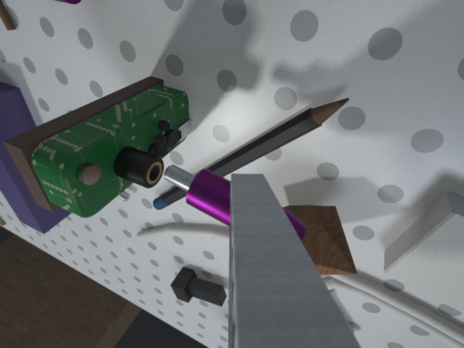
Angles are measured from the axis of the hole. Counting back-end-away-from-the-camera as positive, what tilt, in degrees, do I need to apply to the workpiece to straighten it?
-3 degrees

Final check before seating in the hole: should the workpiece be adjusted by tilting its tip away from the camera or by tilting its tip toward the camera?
It should be adjusted by tilting its tip 3° away from the camera.

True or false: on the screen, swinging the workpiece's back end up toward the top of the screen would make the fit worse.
False

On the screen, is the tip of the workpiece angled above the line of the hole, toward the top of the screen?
Yes

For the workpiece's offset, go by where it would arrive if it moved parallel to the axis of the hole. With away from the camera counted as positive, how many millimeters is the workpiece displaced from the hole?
-2.6 mm

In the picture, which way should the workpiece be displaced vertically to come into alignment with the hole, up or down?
Down

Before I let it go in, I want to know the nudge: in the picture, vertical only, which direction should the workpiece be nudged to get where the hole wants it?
Down
